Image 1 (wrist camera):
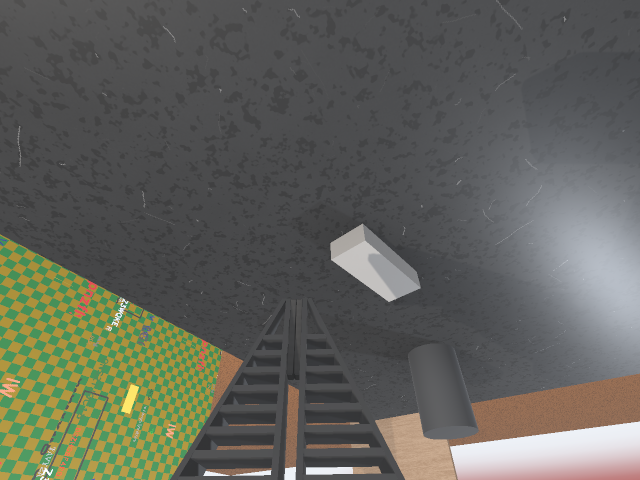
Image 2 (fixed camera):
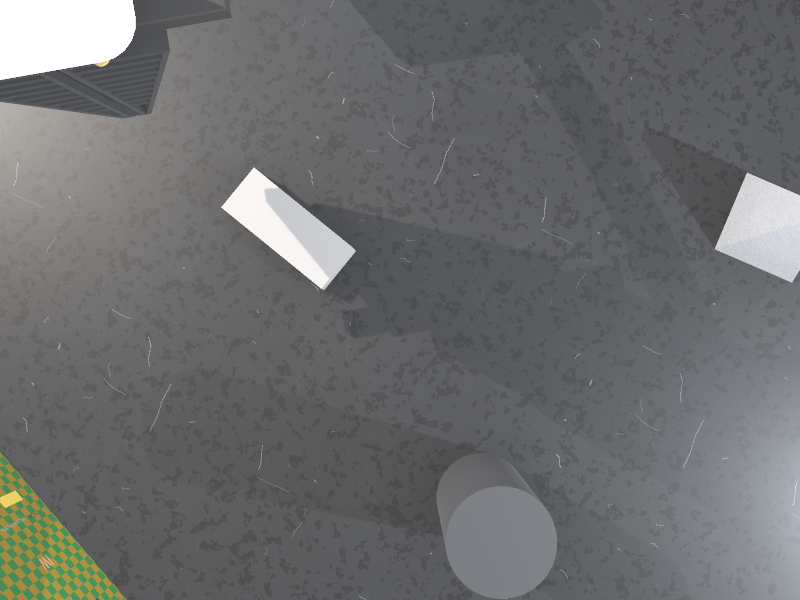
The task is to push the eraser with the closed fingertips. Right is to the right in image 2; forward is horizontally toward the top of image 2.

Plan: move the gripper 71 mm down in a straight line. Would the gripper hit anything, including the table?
Yes
